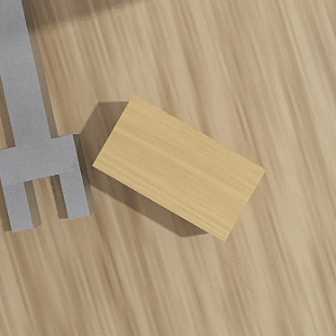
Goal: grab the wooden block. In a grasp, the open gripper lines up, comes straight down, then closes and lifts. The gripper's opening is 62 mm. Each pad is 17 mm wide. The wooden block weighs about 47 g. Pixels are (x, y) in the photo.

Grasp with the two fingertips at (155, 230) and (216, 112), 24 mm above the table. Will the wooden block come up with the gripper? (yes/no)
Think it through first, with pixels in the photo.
Way in: clear.
The fingers overlap it by 7 mm from their tips.
Width at the pads: 37 mm
Once gripped, the pads press on it head-on.
Weight: about 47 g
Center of mass: (182, 166), 3 mm horizontally from the middle of where it's gripped
The pads can hold that.
Answer: yes
